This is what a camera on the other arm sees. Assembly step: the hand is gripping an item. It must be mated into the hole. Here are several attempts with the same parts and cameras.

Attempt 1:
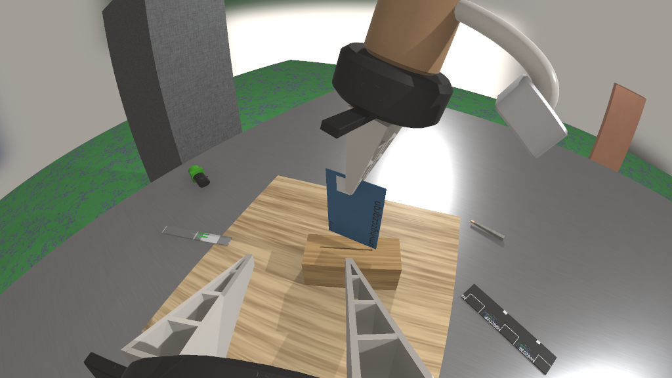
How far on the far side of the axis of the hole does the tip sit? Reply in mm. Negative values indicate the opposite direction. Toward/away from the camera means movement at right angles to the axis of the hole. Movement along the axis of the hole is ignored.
4
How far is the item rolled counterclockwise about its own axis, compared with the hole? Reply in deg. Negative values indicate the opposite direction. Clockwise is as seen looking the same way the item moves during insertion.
-23
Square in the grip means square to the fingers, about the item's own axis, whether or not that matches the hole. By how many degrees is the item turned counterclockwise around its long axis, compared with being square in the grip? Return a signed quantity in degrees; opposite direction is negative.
7

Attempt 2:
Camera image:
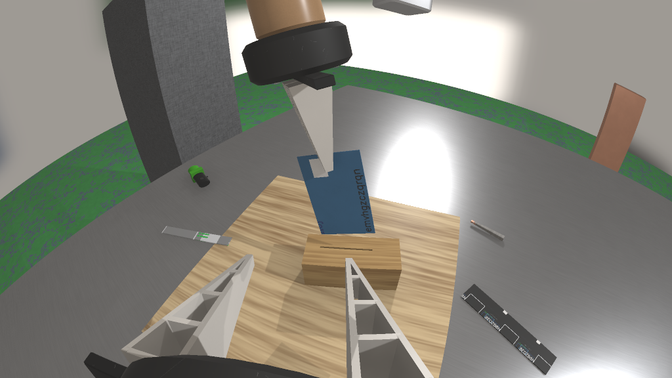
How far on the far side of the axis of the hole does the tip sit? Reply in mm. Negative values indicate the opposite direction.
-5
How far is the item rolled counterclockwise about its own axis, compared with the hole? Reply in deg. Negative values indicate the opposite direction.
-7
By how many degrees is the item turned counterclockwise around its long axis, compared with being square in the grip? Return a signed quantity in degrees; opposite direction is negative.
-30

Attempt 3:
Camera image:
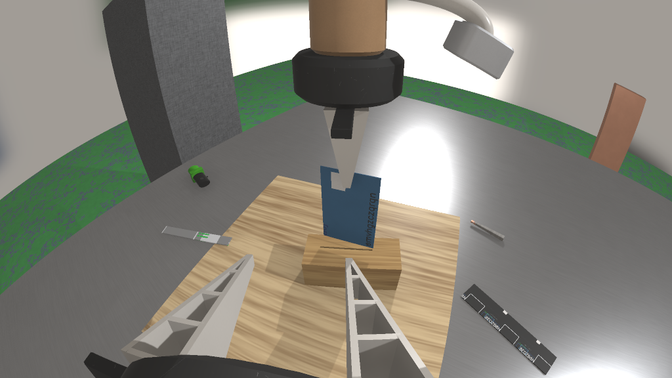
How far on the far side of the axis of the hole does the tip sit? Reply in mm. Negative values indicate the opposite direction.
2
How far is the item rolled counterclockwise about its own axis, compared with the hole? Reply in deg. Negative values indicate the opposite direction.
-16
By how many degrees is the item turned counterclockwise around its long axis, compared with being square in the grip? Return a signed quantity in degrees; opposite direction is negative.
-16

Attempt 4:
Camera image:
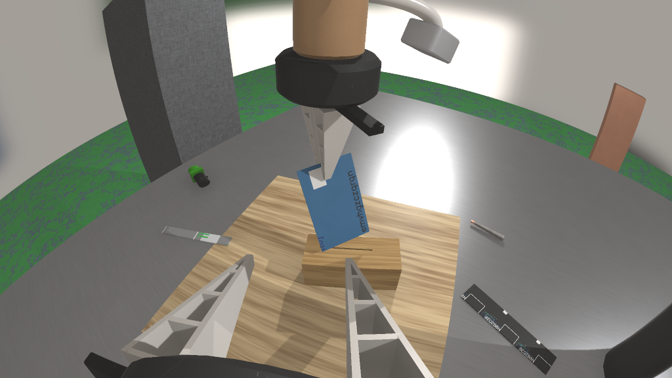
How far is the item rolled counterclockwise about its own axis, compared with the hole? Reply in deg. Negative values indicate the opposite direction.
29
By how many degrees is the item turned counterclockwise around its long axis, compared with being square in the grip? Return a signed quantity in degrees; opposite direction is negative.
-4

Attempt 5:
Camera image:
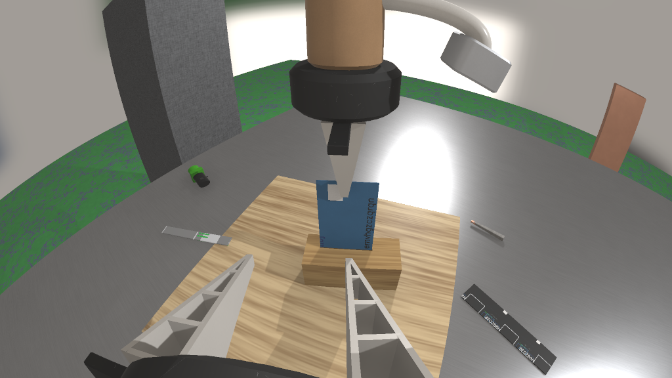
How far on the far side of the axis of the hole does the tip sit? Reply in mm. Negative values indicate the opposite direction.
0
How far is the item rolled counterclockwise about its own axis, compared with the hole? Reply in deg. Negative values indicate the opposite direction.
0
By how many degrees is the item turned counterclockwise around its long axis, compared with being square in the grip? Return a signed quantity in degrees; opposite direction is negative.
0

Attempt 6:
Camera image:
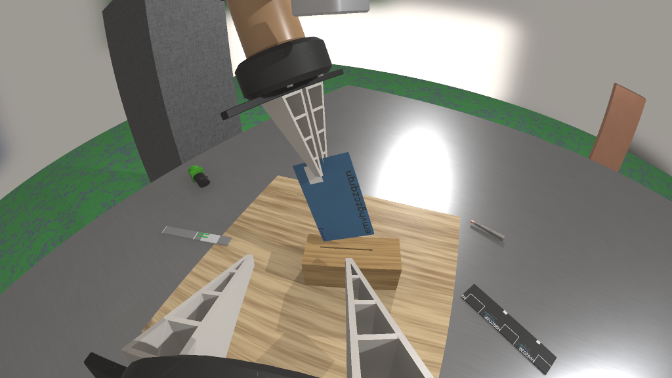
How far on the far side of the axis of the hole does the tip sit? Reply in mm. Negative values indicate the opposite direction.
-2
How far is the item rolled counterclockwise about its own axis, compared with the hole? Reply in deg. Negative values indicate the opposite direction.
-6
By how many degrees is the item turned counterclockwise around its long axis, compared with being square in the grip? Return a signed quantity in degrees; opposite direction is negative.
28

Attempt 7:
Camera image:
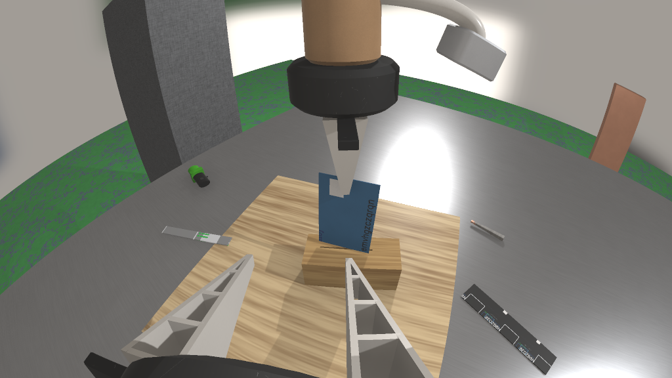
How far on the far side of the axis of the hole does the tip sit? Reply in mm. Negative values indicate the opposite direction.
-1
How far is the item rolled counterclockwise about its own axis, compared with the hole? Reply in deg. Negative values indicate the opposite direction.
-12
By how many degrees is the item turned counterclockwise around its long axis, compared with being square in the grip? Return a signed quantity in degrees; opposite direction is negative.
-18

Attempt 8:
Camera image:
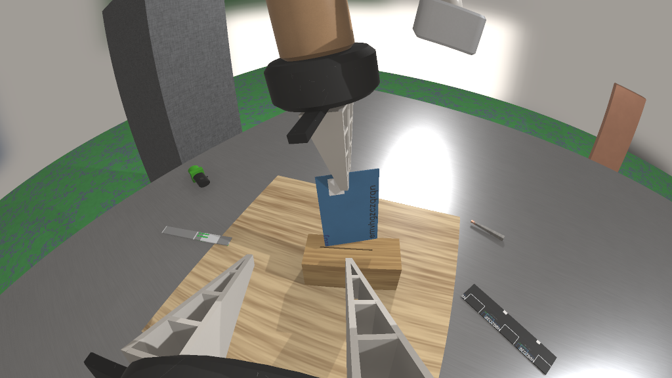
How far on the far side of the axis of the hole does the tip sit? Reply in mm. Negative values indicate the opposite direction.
0
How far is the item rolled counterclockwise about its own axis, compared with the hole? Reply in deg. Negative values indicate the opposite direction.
13
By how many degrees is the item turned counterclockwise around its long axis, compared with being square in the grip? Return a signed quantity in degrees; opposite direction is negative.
20
